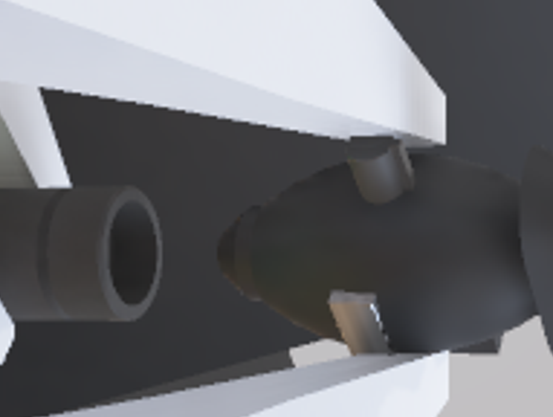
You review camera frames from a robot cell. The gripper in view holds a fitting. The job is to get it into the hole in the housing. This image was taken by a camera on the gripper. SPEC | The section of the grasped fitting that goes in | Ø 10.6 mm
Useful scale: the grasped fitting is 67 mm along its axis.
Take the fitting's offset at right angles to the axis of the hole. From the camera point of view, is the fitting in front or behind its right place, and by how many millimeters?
Behind, 4 mm

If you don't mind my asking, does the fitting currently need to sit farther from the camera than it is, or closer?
closer
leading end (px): (227, 253)
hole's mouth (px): (133, 253)
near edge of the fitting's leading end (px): (217, 253)
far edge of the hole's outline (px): (157, 252)
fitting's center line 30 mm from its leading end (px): (484, 253)
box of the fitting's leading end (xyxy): [217, 229, 237, 276]
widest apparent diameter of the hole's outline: 106 px
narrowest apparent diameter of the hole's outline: 49 px
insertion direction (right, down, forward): [-0.95, 0.01, 0.30]
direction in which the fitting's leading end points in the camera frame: [-0.94, 0.01, 0.33]
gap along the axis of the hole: 10 mm
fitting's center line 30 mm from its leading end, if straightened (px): (486, 251)
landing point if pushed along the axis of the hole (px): (149, 253)
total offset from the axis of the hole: 4 mm
